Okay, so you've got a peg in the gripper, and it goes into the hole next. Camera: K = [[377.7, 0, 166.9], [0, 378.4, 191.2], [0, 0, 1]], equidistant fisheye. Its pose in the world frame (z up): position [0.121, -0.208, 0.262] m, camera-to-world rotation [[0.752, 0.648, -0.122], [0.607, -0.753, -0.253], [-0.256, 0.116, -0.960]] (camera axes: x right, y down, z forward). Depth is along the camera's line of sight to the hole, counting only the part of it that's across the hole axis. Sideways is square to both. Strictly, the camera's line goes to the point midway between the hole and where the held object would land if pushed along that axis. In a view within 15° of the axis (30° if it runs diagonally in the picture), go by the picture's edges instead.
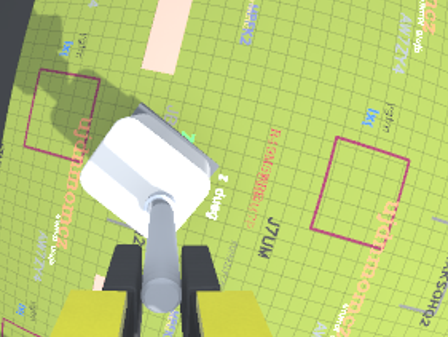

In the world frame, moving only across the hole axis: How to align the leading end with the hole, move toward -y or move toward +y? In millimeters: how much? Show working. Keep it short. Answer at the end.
Move to the right ≈ -1.9 mm, along [0.94, 0.28, -0.19]
Move away from the viewer ≈ 1.0 mm, along [0.27, -0.96, -0.05]
y: -1.9 × 0.28 + 1.0 × -0.96 = -1.5 mm
Final answer: 1.5 mm -y
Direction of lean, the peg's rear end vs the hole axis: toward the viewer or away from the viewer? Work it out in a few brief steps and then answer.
If it were straight, the peg would be seen about 19° from end-on
It's seen about 17° from end-on
Its rear end leans 19 - 17 = 2° toward the viewer, so its leading end points away from the viewer
Final answer: Toward
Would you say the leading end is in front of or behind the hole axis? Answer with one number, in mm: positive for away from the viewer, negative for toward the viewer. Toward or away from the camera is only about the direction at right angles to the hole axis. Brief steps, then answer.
Leading end at [161, 214], hole at [159, 210]
Gap along the axis ≈ 6.8 mm
Pushed straight in, it lands at [163, 210]
Its miss has a component of 1.6 px toward the viewer
Scale that way ≈ 1.7 px/mm
Offset = 1.6 / 1.7 = 0.9 mm
Final answer: -0.9
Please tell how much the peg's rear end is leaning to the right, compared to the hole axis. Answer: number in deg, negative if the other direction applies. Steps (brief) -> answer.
Leading end at [161, 214]
50 mm back along its center line: [161, 250]
If it were straight, that would be at [147, 250]
The difference has a component of 12.8 px to the right
At about 2.41 px/mm, that's 12.8 / 2.41 = 5.3 mm
Its rear end leans asin(5.3 / 50) = 6° that way, so its leading end points to the left
Final answer: +6
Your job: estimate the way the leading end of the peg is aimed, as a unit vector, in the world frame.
[-0.28, -0.07, -0.96]
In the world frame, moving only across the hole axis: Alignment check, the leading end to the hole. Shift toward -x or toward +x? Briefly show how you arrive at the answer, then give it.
Move to the right ≈ -1.9 mm, along [0.94, 0.28, -0.19]
Move away from the viewer ≈ 1.0 mm, along [0.27, -0.96, -0.05]
x: -1.9 × 0.94 + 1.0 × 0.27 = -1.5 mm
Final answer: -x
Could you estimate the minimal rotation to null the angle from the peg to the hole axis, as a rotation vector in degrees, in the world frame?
[4, -5, -1]
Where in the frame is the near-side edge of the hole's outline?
[163, 200]
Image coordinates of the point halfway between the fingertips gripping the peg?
[161, 278]
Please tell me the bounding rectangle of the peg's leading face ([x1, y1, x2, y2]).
[151, 204, 171, 223]
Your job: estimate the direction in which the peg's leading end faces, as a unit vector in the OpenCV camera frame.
[-0.01, -0.24, 0.97]
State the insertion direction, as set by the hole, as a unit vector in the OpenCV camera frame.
[0.10, -0.24, 0.97]
